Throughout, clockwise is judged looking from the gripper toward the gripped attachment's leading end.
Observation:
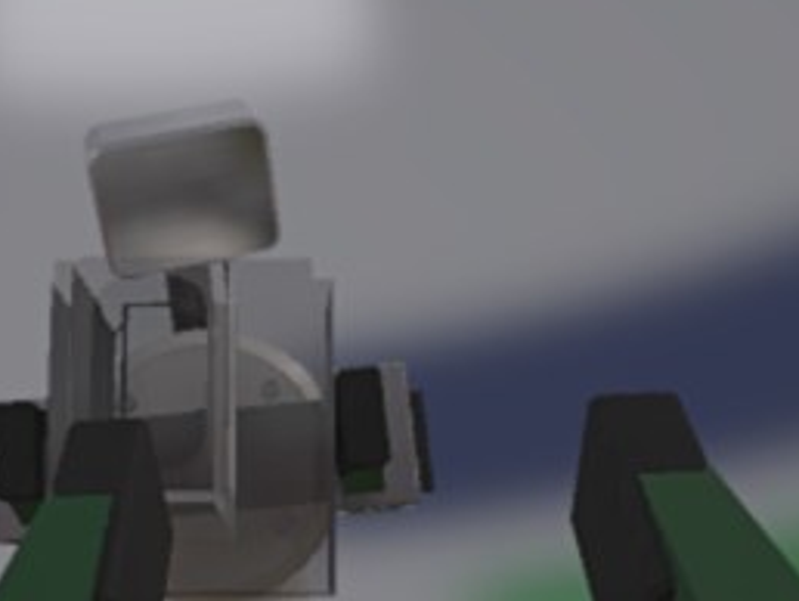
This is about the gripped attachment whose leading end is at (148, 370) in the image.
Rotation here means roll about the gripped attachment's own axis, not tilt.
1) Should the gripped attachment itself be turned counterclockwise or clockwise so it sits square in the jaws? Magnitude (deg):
clockwise, 5.5 degrees
